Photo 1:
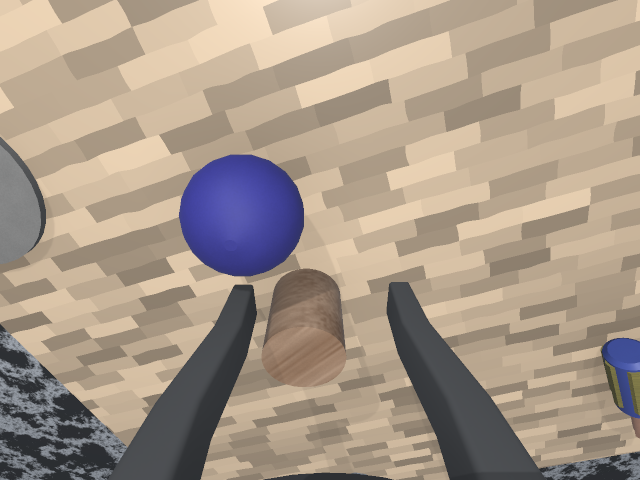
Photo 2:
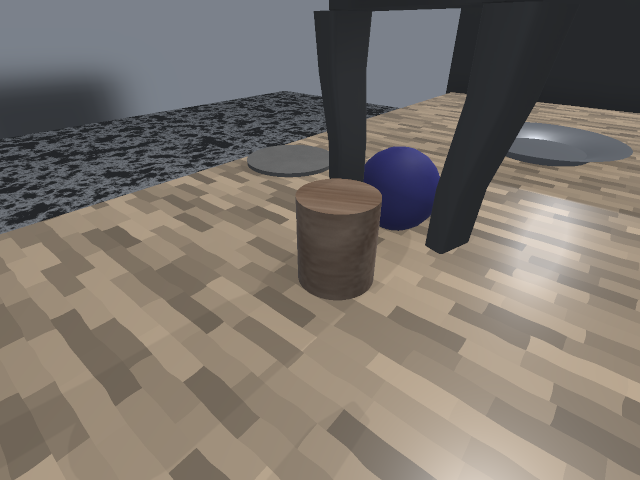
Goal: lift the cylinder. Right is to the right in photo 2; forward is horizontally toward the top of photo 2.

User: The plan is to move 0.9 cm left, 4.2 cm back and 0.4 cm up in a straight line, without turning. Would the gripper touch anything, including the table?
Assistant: Yes
